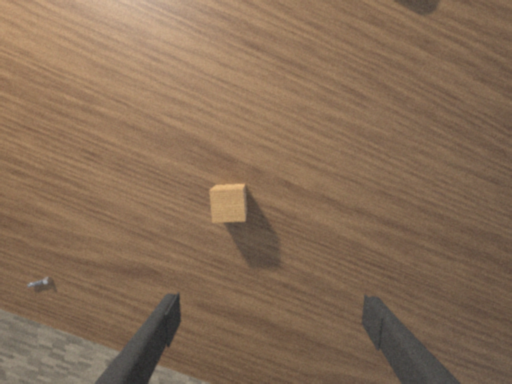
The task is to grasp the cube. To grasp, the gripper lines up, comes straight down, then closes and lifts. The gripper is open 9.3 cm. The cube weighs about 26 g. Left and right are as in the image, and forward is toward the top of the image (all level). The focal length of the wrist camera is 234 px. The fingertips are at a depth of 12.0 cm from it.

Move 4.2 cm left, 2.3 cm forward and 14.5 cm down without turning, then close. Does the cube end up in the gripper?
Yes.

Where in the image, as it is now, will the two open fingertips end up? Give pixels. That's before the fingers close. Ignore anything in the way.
(184, 201) and (268, 202)

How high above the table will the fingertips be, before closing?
2.1 cm

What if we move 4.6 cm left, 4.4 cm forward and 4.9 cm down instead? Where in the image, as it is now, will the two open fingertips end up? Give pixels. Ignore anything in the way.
(133, 201) and (268, 202)

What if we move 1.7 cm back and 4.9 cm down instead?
(204, 283) and (331, 285)

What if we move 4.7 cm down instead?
(202, 262) and (333, 264)

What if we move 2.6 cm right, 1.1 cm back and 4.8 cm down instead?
(238, 276) and (368, 277)
